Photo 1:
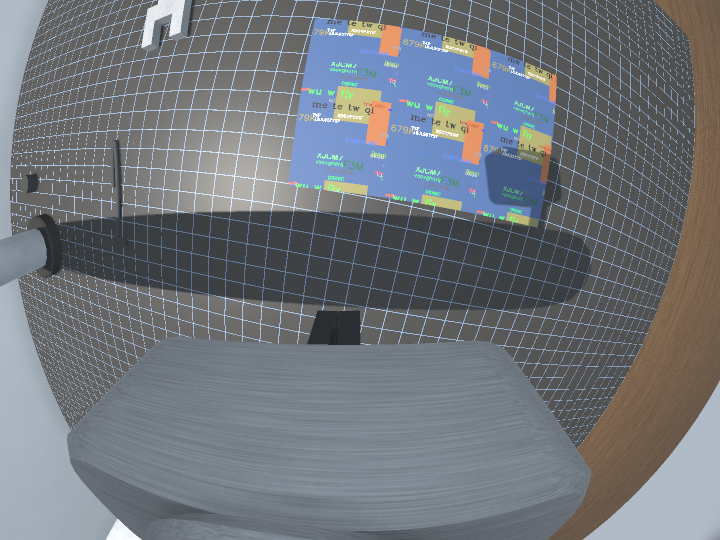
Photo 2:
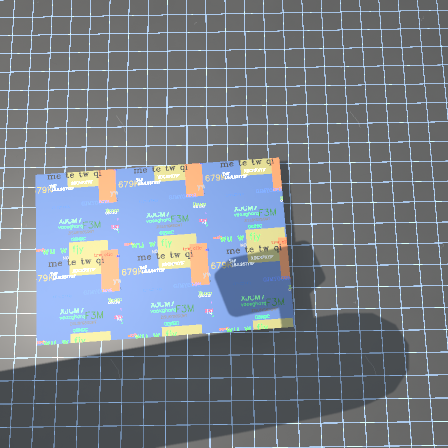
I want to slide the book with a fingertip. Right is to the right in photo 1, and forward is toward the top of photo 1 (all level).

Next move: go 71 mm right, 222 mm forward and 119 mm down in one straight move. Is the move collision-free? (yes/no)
yes
